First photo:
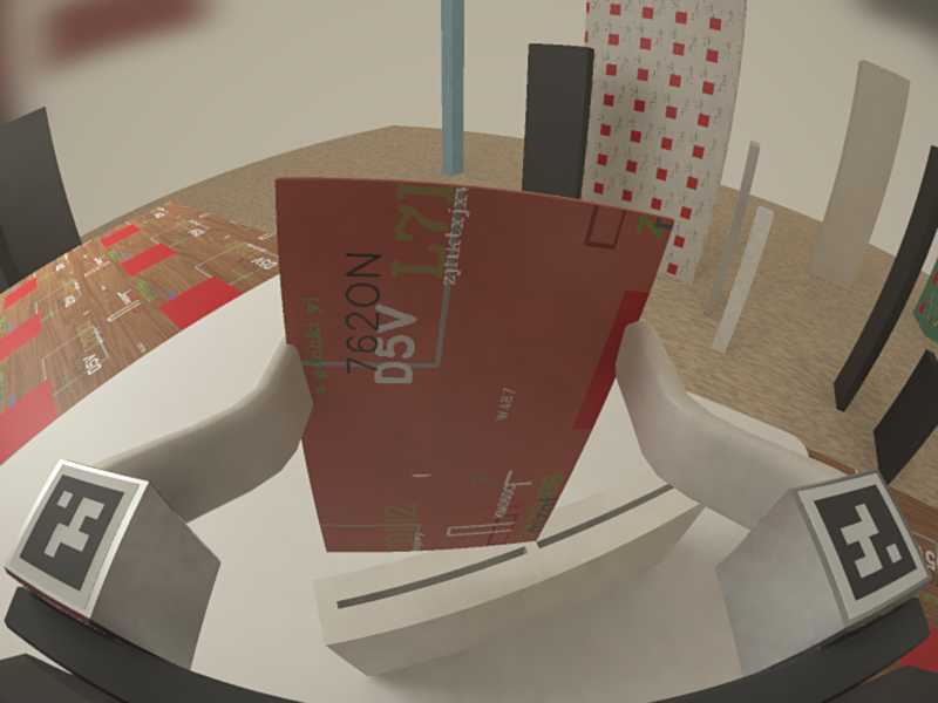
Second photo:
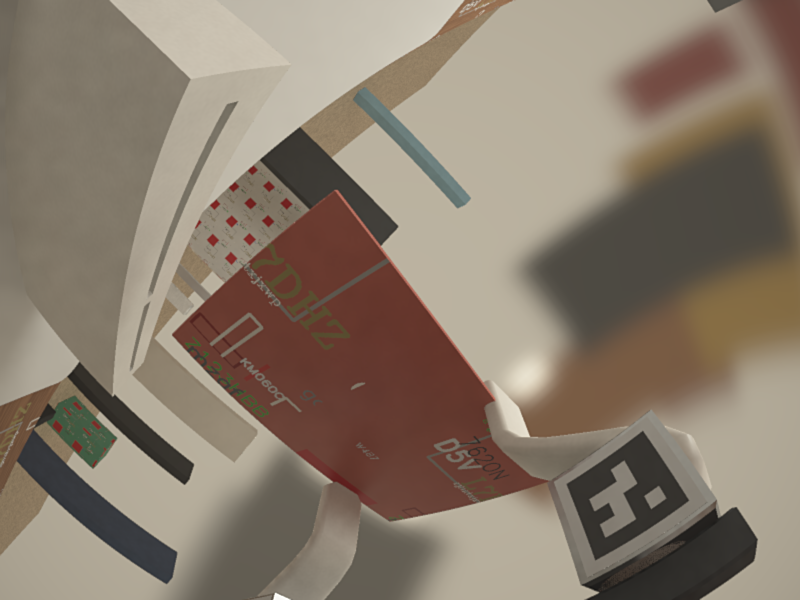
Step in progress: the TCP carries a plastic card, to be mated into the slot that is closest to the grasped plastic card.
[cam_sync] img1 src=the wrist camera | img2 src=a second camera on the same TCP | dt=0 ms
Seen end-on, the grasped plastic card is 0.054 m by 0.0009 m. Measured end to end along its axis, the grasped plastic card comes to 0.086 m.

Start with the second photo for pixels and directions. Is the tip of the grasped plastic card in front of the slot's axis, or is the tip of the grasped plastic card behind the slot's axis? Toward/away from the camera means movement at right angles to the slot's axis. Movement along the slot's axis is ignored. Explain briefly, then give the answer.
The second photo: tip at (231, 276), slot at (173, 225)
The first photo: tip at (434, 549), slot at (434, 580)
Let g be the gap along the axis, d the offset away from the second photo's camera, and s the offset downward in the second photo
s ≈ -1.1 mm
In the second photo it looks 14.5 mm out along the axis: 0.95 g + 0.32 d = 14.5
In the first photo it looks 1.5 mm across the axis (right is positive): 0.7 d + 0.71 s = 1.5
Solving: g = 14.2 mm, d = 3.3 mm
=> behind
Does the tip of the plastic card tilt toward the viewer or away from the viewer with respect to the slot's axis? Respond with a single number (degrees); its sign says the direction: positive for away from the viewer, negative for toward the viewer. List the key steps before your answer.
If it were straight, the plastic card would be seen about 83° from end-on
It's seen about 90° from end-on
Its tail end leans 90 - 83 = 7° away from the viewer, so its tip points toward the viewer
=> -7
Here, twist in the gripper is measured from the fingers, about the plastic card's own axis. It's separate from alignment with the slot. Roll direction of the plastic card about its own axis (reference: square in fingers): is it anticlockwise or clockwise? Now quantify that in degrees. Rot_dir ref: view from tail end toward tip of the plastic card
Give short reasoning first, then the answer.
Across its tip, its midline runs from (174, 331) to (328, 194)
Square in the fingers, that would run from (164, 342) to (335, 189)
So it's rolled about 10° anticlockwise
=> 10° anticlockwise
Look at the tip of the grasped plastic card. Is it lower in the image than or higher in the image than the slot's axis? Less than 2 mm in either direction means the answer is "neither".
neither
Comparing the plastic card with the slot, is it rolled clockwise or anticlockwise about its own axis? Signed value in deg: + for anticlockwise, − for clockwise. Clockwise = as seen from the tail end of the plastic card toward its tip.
-11
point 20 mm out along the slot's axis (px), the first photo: (429, 551)
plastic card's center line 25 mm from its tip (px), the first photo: (444, 493)
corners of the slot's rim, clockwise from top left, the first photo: (336, 601), (524, 546), (528, 553), (338, 609)
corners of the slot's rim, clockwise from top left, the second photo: (226, 104), (238, 100), (152, 293), (145, 299)
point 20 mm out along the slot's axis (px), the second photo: (248, 301)
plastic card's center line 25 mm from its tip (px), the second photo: (316, 369)
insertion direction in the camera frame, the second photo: [-0.69, -0.68, -0.26]
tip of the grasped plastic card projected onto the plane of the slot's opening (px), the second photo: (181, 225)
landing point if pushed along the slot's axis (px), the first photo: (437, 570)
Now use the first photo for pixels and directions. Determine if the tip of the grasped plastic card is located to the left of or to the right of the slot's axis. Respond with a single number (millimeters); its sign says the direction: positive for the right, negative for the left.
+1.4
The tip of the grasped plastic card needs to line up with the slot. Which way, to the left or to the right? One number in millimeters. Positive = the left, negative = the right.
+1.4
